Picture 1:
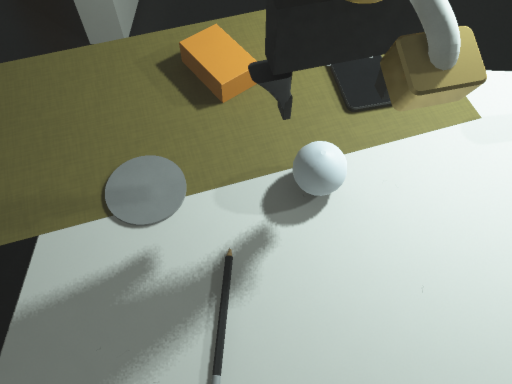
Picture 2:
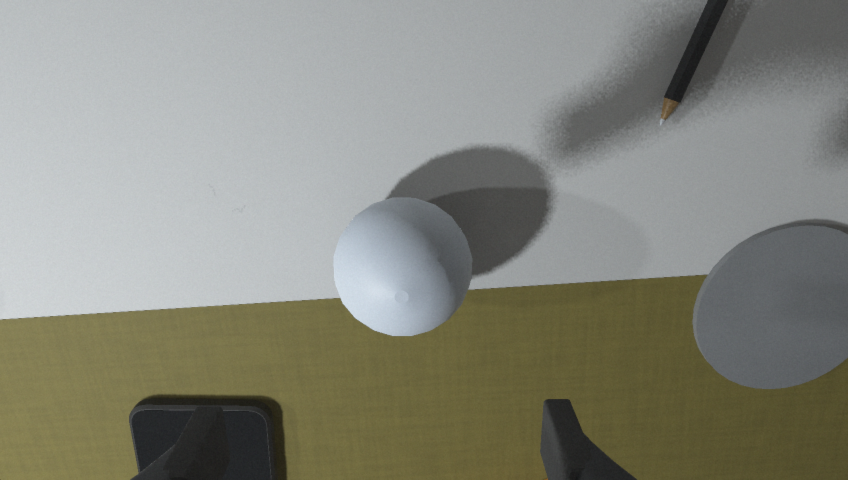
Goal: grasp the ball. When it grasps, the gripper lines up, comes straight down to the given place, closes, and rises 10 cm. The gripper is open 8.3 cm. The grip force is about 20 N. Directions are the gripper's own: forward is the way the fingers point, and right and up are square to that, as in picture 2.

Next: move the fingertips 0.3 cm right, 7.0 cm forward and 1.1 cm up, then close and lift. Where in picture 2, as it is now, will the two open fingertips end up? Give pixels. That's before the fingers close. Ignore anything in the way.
[288, 283] and [513, 279]

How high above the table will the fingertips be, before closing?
4.9 cm

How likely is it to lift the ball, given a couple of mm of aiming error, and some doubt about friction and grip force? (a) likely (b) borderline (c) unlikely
c

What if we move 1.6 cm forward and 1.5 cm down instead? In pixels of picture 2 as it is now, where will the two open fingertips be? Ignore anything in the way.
[249, 439] and [527, 433]

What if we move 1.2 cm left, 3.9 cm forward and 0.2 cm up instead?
[225, 349] and [479, 344]
